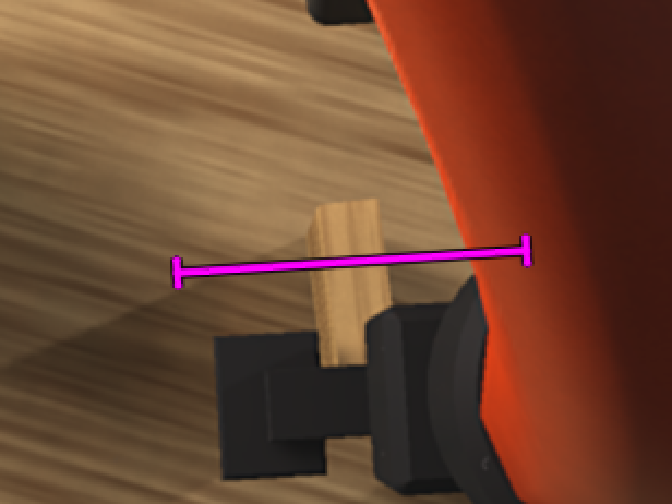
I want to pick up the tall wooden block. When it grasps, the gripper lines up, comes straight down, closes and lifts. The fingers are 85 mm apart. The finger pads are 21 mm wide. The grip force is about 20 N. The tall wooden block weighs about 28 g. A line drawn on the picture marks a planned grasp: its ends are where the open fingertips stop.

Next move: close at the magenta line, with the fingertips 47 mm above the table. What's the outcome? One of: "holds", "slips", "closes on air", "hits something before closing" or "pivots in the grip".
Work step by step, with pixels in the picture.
Open fingertips: (177, 272) and (526, 250)
Way in: clear.
The fingers overlap it by 29 mm from their tips.
Width at the pads: 13 mm
Once gripped, the pads press on it head-on.
Weight: about 28 g
Center of mass: (349, 309), 11 mm horizontally from the middle of where it's gripped
The pads can hold that.
Answer: holds
